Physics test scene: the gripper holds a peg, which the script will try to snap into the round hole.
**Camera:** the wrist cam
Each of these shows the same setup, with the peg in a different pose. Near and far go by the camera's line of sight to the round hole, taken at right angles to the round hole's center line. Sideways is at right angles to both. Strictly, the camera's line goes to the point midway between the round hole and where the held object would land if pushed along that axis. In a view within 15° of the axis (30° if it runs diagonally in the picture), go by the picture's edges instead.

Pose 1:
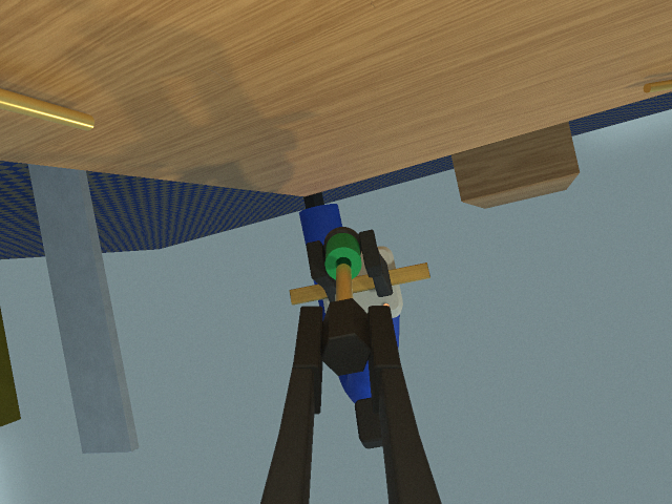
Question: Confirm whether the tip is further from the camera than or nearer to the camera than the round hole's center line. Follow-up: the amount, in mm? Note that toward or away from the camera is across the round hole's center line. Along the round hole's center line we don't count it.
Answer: 0 mm

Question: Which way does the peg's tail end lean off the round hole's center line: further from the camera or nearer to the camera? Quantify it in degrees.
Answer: 0 deg

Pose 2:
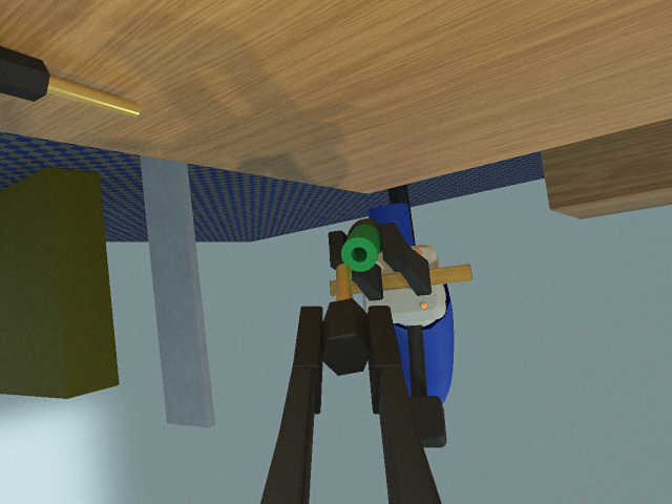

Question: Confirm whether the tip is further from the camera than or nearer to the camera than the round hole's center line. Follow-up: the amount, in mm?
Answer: Further, 6 mm

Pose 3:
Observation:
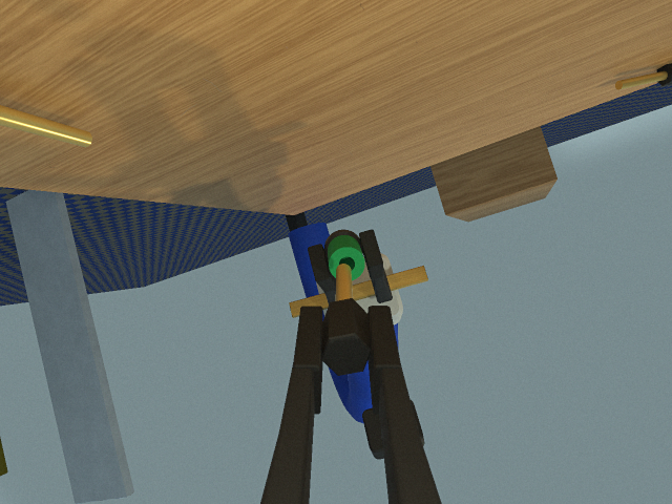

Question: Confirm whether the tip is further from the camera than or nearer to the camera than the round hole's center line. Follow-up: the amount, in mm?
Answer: 0 mm

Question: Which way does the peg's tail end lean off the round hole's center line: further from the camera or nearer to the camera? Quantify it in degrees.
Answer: Further, 3 deg

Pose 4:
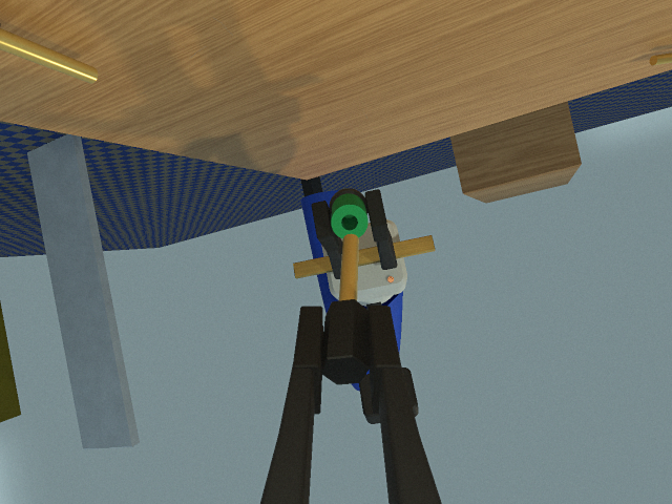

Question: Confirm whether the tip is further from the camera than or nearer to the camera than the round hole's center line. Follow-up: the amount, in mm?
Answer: Further, 4 mm

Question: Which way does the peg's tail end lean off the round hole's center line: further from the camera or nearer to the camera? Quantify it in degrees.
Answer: Further, 18 deg

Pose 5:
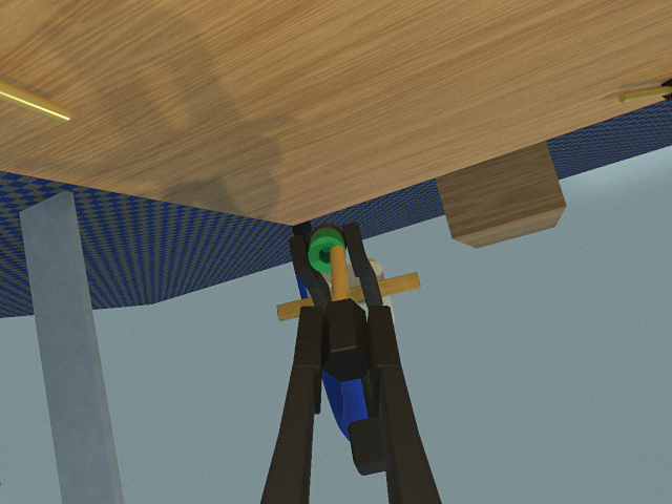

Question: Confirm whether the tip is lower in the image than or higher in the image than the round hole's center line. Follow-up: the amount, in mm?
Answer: Higher, 2 mm

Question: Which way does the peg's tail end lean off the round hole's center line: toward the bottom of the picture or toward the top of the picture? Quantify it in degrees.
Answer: Down, 17 deg
